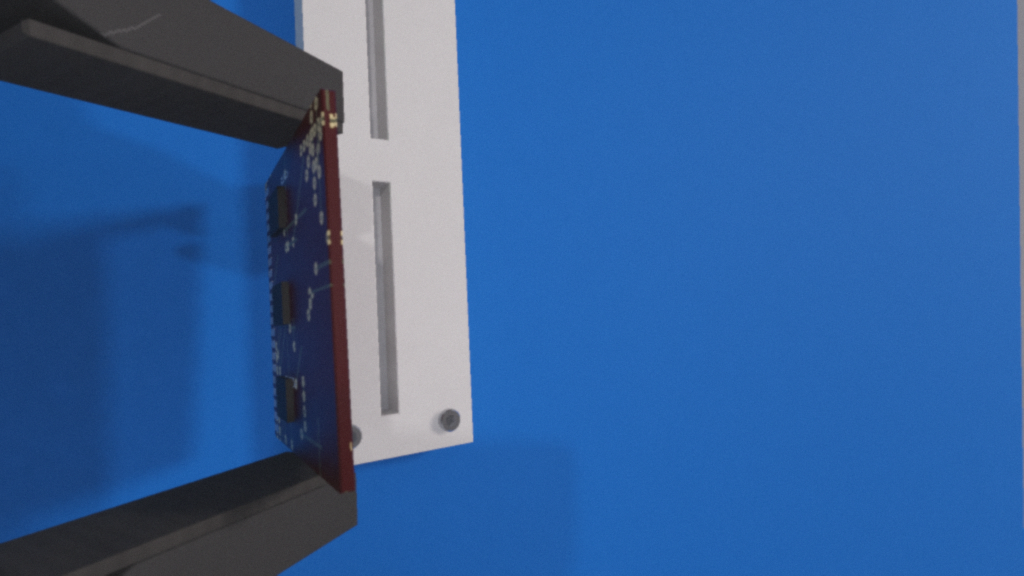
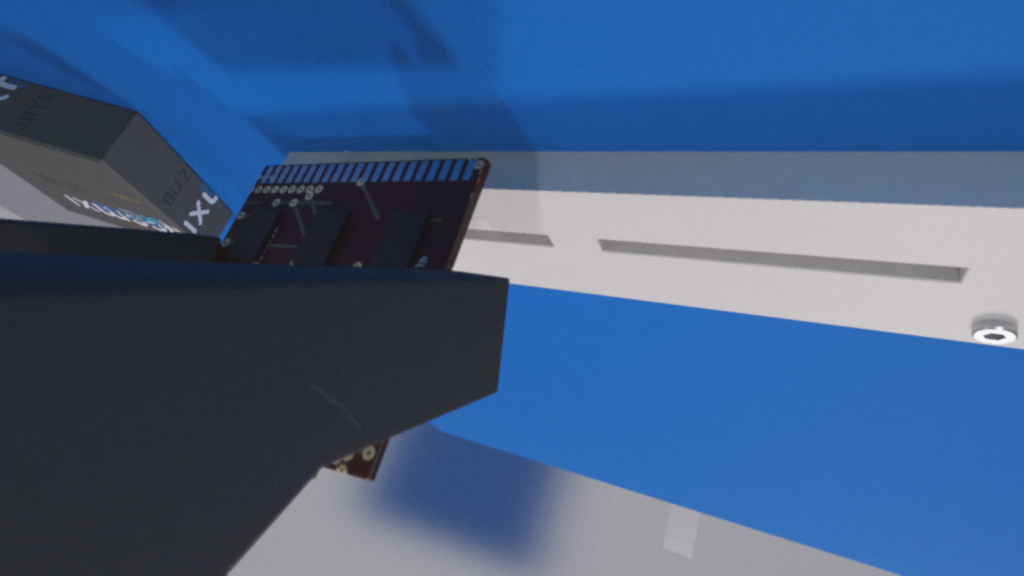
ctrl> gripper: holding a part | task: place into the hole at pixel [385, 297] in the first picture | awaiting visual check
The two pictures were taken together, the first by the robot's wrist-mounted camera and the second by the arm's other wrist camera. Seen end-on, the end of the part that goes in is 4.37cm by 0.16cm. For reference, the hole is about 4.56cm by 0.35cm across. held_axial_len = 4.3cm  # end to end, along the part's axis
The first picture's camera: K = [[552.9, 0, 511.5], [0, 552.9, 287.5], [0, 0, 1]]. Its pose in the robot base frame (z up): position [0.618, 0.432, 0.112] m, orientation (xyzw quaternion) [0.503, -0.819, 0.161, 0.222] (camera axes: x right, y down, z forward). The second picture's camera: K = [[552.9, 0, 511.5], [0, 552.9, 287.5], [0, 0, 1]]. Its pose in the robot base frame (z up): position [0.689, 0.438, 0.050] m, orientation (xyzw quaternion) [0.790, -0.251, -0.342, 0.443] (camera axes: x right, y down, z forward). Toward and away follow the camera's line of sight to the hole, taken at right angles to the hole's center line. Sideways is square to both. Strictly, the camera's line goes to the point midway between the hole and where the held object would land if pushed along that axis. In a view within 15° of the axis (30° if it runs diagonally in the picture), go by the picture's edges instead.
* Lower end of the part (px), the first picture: (274, 308)
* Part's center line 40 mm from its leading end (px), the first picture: (330, 289)
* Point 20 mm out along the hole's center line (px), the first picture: (425, 294)
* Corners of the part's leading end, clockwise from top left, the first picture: (264, 186), (274, 186), (285, 432), (275, 434)
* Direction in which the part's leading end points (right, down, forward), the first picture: [-0.52, 0.09, 0.85]
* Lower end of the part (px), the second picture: (366, 164)
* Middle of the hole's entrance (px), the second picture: (438, 231)
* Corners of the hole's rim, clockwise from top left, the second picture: (342, 219), (547, 235), (553, 247), (352, 229)
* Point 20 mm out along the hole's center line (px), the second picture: (395, 329)
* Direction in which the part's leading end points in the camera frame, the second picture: [0.28, -0.88, 0.40]
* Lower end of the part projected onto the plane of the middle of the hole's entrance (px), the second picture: (369, 158)
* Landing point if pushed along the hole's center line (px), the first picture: (273, 308)

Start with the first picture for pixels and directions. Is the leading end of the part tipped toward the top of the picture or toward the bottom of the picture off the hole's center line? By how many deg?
Down, 2.6°

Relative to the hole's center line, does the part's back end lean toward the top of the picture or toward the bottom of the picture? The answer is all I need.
Up

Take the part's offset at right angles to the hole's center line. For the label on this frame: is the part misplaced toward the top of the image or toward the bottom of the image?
Bottom

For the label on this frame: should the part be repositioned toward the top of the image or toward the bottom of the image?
Top

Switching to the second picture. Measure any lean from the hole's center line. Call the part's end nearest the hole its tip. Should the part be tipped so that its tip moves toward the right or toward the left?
Its tip should move toward the right.

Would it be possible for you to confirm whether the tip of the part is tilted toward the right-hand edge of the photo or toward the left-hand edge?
It is tilted toward the left-hand edge.
